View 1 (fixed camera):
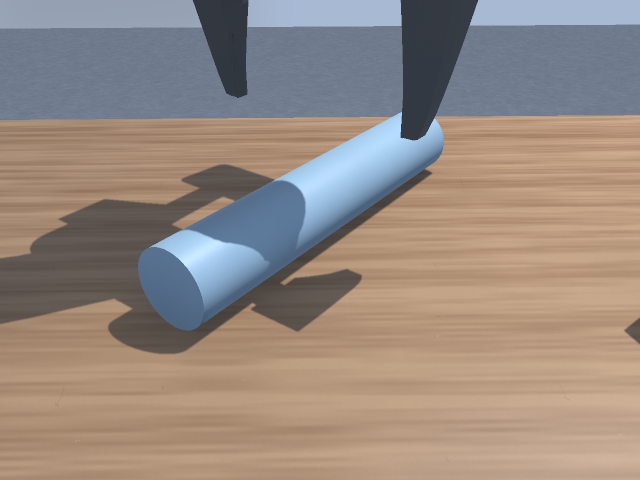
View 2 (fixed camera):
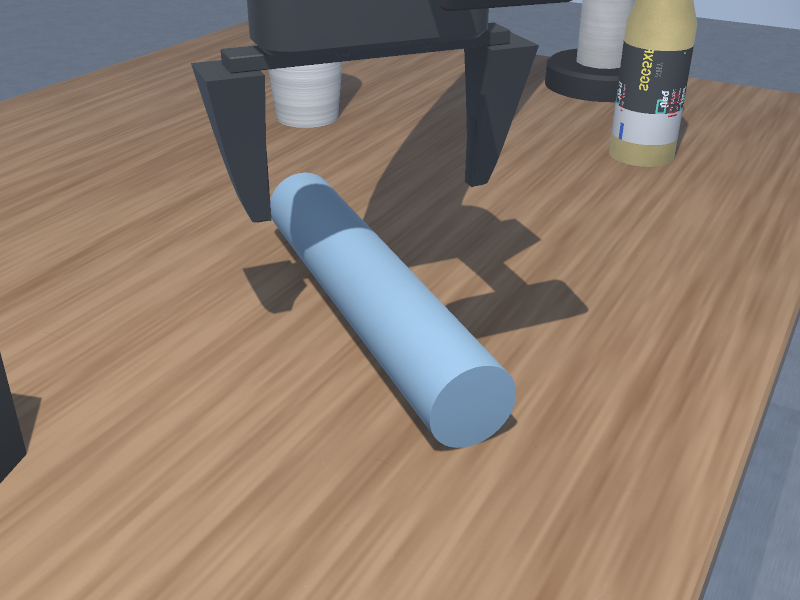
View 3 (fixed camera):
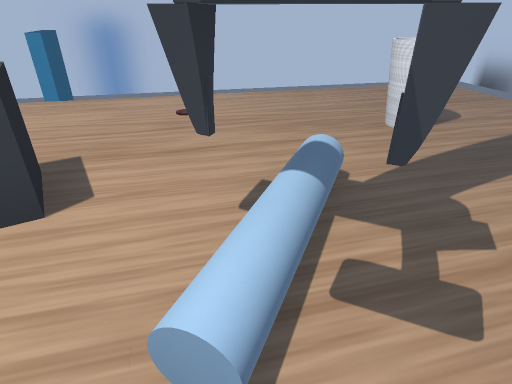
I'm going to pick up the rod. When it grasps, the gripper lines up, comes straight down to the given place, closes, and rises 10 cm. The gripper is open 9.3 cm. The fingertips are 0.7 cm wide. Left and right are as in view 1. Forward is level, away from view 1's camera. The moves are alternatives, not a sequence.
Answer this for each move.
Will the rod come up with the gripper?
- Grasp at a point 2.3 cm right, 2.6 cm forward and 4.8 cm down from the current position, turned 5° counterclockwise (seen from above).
Yes.
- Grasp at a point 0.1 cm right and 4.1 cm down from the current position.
Yes.
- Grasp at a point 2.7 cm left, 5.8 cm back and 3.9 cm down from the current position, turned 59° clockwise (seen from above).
No.
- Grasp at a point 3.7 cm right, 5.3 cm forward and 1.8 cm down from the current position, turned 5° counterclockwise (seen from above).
No.
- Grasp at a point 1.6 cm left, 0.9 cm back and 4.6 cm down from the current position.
Yes.
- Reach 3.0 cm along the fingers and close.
No.
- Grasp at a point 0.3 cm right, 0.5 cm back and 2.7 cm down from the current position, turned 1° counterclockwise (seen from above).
No.
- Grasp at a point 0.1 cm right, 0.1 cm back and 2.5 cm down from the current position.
No.
